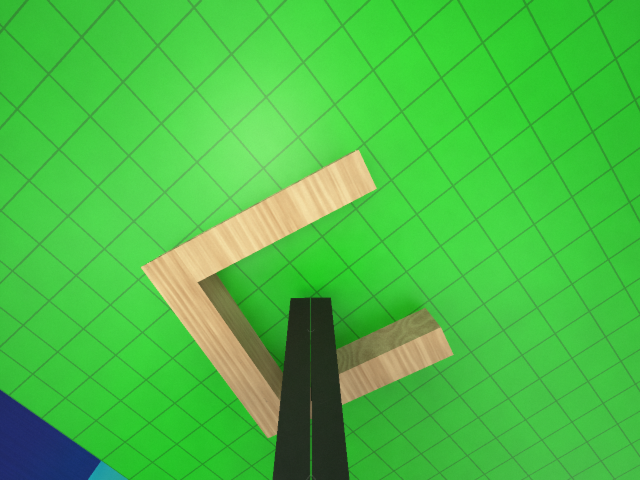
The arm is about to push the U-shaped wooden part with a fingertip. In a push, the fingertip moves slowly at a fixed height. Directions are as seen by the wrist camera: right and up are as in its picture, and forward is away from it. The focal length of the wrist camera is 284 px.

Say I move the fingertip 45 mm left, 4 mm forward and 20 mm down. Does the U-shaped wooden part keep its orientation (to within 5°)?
Yes.

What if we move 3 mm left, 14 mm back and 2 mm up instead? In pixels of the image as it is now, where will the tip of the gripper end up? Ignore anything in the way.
(302, 310)

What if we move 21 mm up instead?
(310, 259)
